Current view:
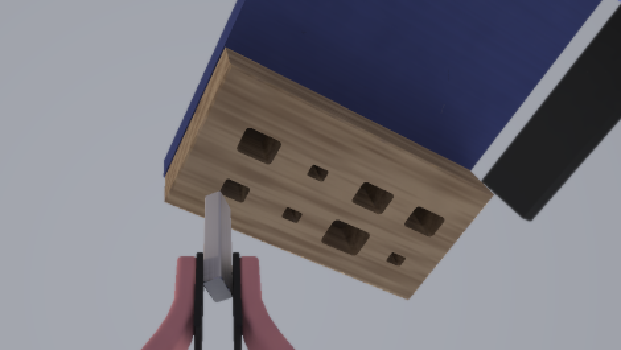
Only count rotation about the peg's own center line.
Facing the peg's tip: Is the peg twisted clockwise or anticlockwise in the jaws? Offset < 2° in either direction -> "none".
clockwise
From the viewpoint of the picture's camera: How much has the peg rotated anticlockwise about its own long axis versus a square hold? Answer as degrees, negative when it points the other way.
25
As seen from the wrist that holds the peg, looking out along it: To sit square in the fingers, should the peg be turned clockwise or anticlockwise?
clockwise
